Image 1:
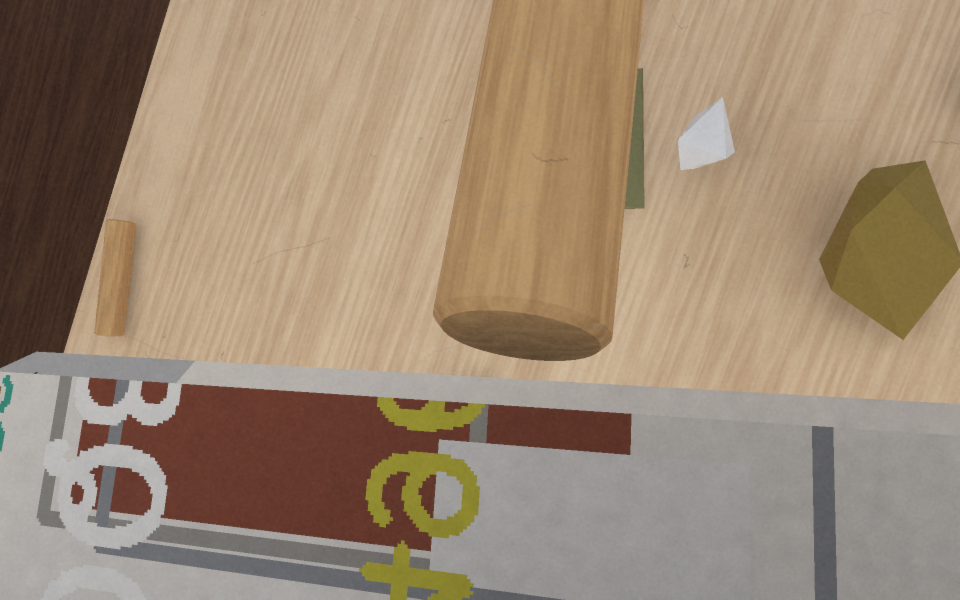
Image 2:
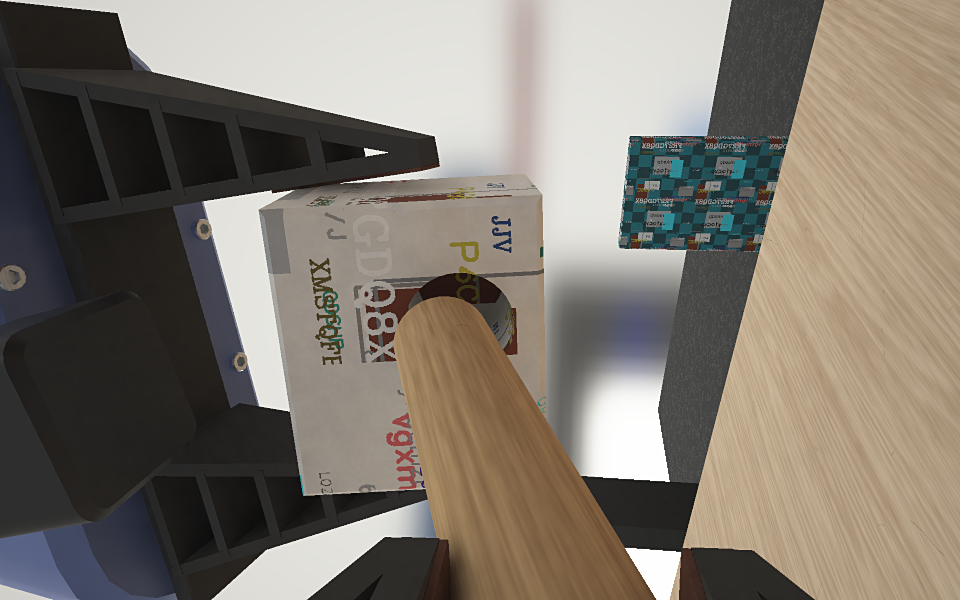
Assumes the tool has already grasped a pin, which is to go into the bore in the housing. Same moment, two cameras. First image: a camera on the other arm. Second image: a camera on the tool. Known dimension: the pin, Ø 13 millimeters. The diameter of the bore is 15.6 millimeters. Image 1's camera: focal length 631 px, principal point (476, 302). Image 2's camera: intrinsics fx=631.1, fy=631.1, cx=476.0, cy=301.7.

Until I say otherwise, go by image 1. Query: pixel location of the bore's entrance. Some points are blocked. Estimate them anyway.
(516, 392)
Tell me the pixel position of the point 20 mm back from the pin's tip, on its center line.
(552, 107)
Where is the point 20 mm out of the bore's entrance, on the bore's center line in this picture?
(530, 141)
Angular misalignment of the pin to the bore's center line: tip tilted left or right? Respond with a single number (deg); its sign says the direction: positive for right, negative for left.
-5
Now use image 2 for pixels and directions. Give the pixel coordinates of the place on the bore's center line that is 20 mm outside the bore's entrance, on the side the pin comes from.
(459, 387)
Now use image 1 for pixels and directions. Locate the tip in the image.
(519, 338)
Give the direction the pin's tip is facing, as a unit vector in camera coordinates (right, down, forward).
[-0.16, 0.93, -0.32]
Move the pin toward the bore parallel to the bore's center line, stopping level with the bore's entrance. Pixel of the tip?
(516, 392)
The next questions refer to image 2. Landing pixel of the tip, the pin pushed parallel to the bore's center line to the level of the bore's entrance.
(441, 329)
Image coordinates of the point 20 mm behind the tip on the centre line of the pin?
(471, 413)
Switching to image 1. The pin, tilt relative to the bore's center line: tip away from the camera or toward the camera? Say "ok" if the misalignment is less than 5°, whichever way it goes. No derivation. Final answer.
toward
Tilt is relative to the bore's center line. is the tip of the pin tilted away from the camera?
no
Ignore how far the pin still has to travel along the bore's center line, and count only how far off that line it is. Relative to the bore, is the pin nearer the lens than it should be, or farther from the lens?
Nearer
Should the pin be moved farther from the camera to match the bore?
Yes
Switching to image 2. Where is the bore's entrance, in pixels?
(459, 325)
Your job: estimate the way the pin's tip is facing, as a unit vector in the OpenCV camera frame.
[-0.21, -0.34, 0.92]
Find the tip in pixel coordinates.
(441, 339)
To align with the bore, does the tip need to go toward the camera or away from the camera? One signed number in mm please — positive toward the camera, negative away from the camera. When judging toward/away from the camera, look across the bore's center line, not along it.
+0.7
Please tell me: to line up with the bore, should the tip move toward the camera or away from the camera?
toward
